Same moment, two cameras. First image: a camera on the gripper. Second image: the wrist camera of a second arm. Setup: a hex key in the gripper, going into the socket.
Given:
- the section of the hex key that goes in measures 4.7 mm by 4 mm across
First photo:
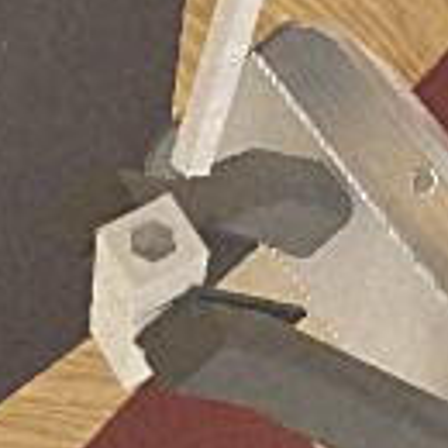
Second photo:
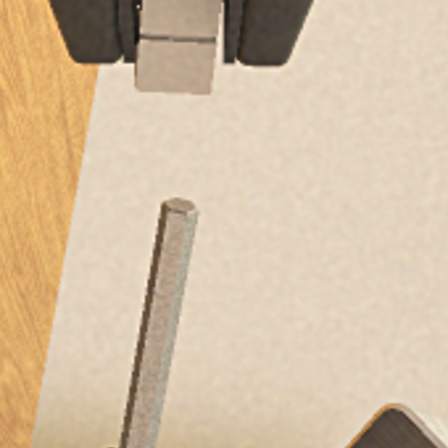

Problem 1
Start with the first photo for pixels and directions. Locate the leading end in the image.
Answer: (191, 162)

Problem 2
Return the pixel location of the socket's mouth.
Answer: (153, 240)

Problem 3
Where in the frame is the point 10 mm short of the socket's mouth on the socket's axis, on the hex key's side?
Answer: (158, 191)

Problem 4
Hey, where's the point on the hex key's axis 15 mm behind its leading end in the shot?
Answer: (223, 55)

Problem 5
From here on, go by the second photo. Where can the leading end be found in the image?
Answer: (180, 204)

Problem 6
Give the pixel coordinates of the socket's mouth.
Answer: (171, 71)

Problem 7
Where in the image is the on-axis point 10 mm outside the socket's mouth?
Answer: (164, 144)

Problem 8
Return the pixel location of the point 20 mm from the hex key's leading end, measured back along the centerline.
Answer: (154, 349)

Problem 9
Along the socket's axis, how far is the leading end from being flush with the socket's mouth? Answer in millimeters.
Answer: 17.5 mm

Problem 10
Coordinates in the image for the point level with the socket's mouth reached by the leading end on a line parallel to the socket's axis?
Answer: (194, 81)

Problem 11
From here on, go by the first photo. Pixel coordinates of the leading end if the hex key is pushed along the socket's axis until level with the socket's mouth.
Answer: (178, 251)

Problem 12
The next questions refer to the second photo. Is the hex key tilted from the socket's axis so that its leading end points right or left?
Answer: Right

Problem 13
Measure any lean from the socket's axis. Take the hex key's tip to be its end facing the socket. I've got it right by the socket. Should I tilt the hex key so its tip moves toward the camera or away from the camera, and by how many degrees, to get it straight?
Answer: Tip toward the camera, 12.5°

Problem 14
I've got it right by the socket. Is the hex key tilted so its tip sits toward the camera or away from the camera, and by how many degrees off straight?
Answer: Tip away from the camera, 12.5°

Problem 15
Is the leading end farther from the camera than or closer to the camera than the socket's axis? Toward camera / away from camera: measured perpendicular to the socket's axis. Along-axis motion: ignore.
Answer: Closer

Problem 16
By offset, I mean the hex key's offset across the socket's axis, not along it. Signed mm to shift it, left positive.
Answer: 2.7 mm

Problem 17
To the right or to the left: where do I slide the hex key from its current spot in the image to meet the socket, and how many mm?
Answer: To the left, 2.7 mm

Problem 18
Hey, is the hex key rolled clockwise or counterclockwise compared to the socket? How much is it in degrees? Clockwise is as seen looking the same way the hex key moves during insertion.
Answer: 16.5° clockwise

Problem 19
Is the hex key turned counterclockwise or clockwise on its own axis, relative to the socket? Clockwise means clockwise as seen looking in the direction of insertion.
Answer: Clockwise

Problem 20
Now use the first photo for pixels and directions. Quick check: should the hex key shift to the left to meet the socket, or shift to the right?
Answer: It should shift to the left.

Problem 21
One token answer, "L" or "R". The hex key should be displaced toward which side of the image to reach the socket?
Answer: L
